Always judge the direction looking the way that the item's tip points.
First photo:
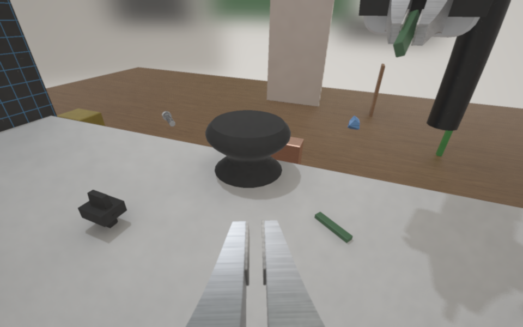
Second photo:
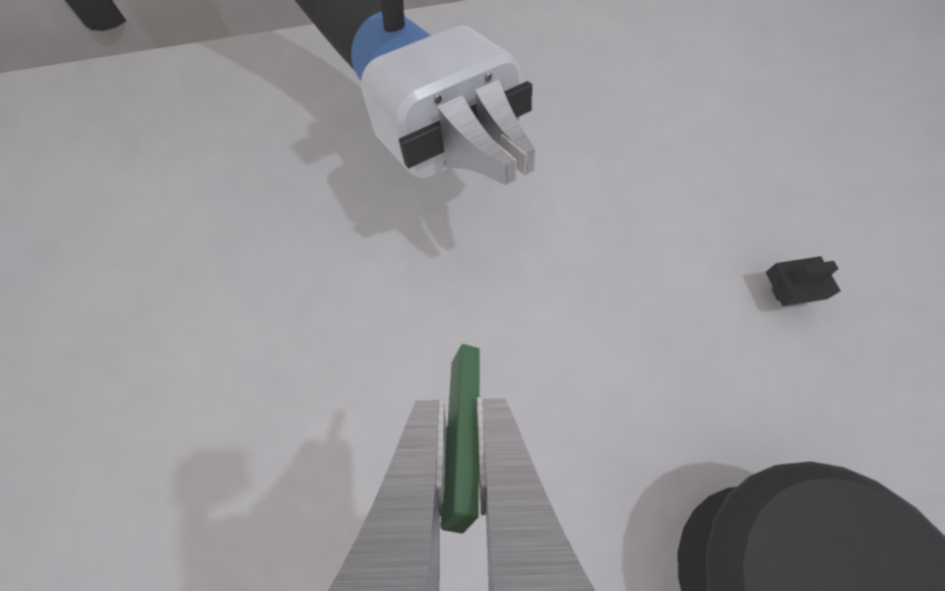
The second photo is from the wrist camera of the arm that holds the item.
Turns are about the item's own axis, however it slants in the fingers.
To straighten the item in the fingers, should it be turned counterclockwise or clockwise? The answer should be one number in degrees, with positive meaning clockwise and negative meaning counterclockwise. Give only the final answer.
-22

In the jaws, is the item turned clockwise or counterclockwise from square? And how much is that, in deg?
Clockwise, 22 degrees
